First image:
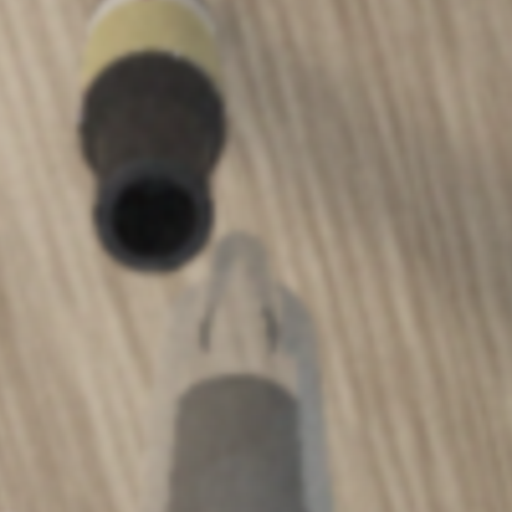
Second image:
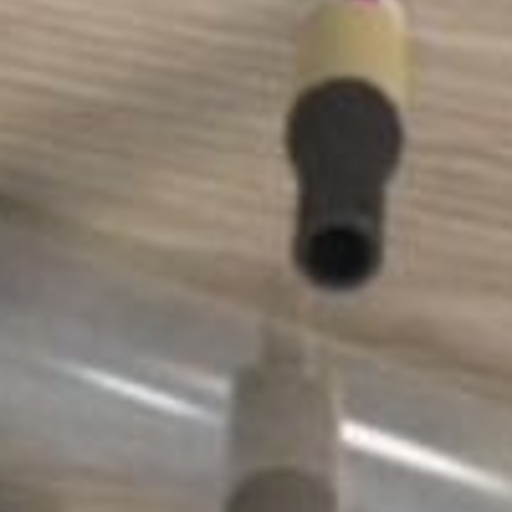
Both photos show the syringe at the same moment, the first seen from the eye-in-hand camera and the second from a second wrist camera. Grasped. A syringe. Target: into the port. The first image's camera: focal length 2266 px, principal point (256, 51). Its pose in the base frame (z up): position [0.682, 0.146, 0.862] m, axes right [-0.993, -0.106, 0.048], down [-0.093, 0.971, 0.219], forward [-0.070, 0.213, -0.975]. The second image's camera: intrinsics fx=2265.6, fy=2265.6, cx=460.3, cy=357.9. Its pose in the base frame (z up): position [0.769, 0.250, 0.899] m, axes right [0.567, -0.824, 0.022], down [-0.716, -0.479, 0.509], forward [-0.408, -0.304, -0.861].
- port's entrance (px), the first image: (154, 218)
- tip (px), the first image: (239, 258)
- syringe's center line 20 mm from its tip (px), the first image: (238, 342)
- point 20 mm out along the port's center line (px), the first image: (155, 304)
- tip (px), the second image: (283, 298)
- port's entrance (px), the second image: (338, 253)
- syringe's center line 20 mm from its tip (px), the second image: (283, 397)
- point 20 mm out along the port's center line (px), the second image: (333, 354)
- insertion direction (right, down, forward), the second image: [-0.02, -0.51, 0.86]
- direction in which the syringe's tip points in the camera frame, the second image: [-0.07, -0.48, 0.87]
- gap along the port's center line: 1.4 mm
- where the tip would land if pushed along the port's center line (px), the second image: (284, 291)
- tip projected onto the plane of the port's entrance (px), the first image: (239, 253)
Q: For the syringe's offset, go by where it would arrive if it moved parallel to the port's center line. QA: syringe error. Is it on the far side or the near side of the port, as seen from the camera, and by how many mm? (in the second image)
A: Far side, 4.8 mm
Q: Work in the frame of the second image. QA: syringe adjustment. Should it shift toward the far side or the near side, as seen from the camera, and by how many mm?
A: Near side, 4.8 mm
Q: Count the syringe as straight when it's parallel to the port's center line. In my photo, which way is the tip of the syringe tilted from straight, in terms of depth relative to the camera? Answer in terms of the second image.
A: Away from the camera
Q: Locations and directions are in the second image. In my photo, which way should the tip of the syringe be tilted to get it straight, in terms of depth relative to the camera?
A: Toward the camera
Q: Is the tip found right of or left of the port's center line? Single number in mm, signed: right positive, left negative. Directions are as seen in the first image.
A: 6.3
